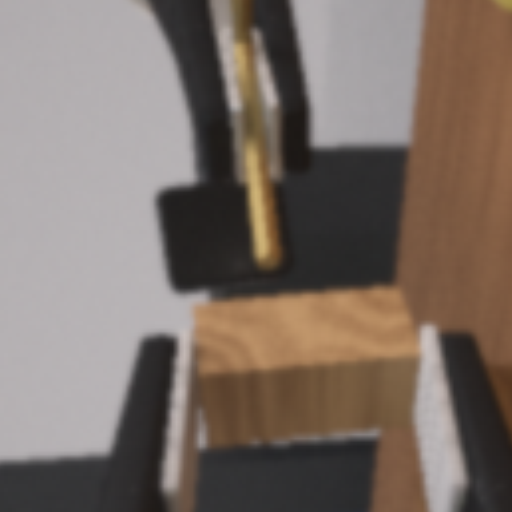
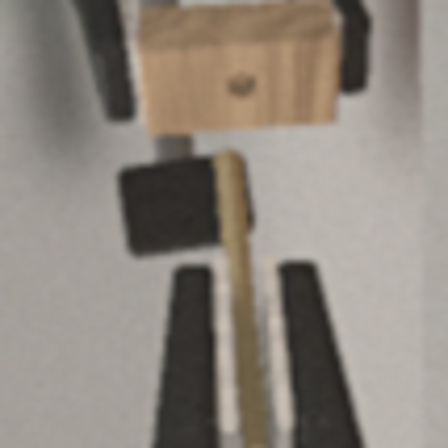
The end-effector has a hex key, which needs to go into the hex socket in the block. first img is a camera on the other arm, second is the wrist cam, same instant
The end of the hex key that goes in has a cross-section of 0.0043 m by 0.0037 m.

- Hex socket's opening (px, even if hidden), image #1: (297, 333)
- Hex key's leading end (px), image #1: (269, 262)
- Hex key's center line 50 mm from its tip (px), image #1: (242, 40)
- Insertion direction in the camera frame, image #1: [0.14, 0.69, -0.71]
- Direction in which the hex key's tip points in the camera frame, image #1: [0.11, 0.90, -0.43]
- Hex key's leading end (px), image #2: (228, 156)
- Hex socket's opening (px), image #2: (241, 85)
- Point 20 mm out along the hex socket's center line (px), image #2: (248, 153)
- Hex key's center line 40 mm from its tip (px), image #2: (251, 401)
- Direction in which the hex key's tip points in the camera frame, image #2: [-0.08, -0.88, 0.47]
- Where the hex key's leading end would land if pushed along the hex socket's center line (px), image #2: (225, 112)
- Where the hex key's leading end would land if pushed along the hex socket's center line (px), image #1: (279, 313)
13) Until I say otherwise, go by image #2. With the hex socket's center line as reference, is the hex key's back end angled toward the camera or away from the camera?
Away
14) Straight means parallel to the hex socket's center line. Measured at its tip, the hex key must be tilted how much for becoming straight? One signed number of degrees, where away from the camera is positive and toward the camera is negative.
+20°
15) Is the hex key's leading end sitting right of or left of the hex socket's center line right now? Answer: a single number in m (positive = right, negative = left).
-0.003
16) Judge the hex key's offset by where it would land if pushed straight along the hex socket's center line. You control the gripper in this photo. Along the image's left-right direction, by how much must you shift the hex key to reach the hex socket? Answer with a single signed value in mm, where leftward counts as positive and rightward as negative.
-3 mm
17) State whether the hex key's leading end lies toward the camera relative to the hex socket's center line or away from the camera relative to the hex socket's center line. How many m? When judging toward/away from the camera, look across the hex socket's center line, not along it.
Away, 0.004 m
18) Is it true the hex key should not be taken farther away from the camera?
Yes
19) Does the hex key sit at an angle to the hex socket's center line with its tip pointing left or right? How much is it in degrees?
0 deg
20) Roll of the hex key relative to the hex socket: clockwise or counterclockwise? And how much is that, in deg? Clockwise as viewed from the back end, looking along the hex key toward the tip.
Hard to tell from this view: probably between 15 deg clockwise and 25 deg counterclockwise. I'd look again from closer, or from another side.
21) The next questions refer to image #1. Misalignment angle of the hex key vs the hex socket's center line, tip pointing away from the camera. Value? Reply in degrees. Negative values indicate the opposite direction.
20
